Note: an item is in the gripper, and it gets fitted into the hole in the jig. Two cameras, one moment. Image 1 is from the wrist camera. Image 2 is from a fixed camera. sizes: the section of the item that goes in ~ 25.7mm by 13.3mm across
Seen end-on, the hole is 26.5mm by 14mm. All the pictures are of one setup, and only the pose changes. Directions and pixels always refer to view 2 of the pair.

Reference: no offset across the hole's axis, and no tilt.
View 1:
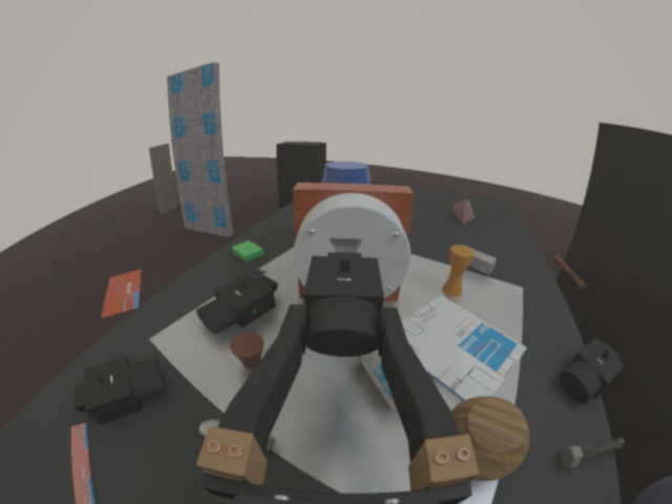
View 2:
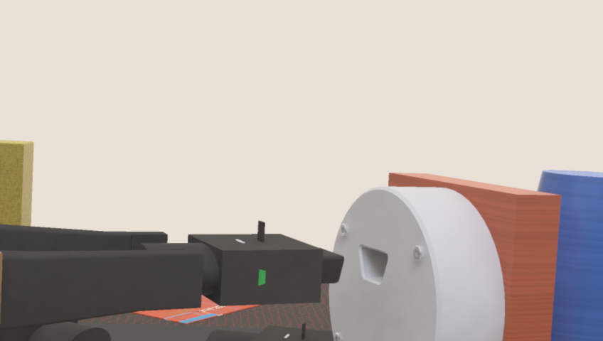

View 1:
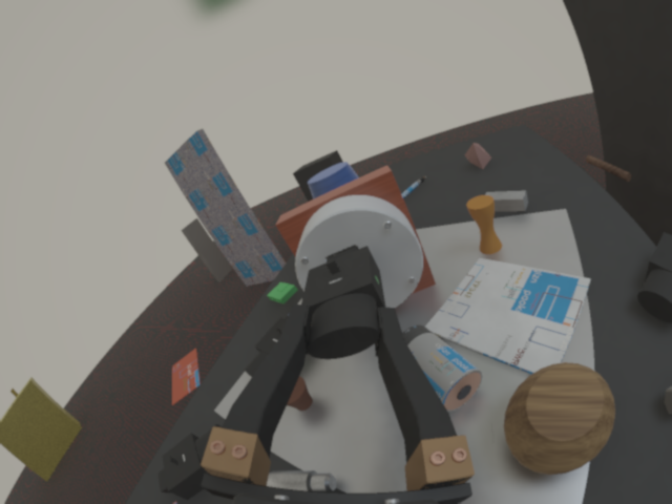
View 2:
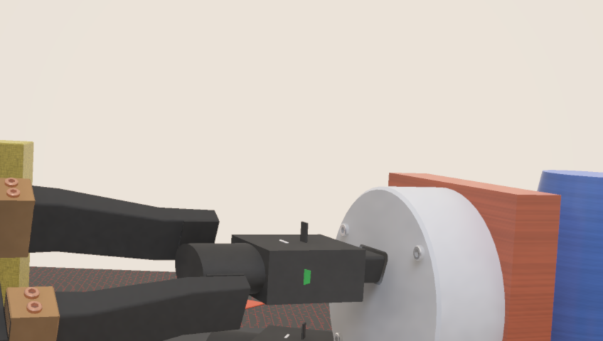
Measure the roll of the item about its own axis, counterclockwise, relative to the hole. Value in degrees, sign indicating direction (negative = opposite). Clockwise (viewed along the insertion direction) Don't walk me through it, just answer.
0
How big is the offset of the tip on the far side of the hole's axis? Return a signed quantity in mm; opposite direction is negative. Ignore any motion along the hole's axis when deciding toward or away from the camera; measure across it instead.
0.0
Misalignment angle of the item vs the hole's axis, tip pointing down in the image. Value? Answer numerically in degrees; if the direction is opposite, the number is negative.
0
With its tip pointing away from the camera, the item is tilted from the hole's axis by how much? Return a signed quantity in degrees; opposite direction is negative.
0
